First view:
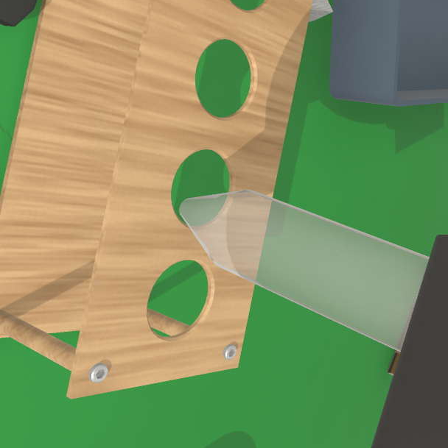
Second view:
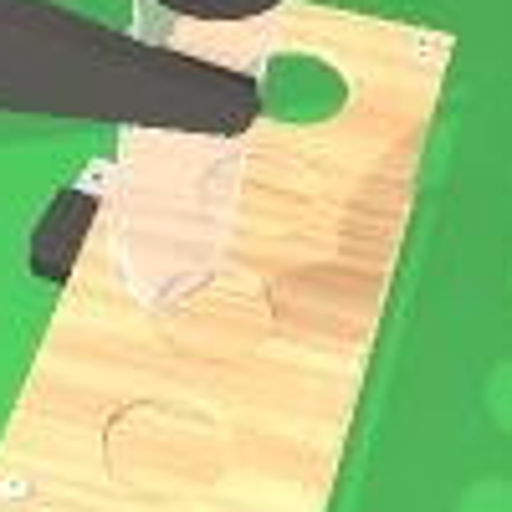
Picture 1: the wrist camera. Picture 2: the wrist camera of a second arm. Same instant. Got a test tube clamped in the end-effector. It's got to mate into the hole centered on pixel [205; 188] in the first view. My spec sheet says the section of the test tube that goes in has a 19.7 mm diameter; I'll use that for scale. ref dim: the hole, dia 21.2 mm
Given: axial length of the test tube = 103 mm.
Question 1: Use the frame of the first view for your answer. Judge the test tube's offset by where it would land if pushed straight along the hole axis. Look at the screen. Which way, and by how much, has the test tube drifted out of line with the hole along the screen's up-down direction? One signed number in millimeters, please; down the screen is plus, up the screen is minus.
+6 mm

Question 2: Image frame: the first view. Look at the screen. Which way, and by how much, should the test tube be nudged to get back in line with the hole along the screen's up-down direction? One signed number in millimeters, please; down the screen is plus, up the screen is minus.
-6 mm

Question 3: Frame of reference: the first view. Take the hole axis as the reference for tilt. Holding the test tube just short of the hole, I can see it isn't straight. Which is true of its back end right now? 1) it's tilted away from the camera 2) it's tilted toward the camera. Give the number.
1

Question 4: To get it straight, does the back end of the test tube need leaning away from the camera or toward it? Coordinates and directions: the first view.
Toward the camera

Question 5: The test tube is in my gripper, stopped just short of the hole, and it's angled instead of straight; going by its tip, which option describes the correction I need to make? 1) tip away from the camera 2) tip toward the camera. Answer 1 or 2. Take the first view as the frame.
1

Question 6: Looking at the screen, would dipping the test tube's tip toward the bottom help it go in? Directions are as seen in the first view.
Yes

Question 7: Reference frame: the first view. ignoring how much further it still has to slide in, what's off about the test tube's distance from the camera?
it's too close

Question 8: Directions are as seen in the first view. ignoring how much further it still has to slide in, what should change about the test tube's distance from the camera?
make it farther

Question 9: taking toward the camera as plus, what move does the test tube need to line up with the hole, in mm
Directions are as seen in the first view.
-9 mm
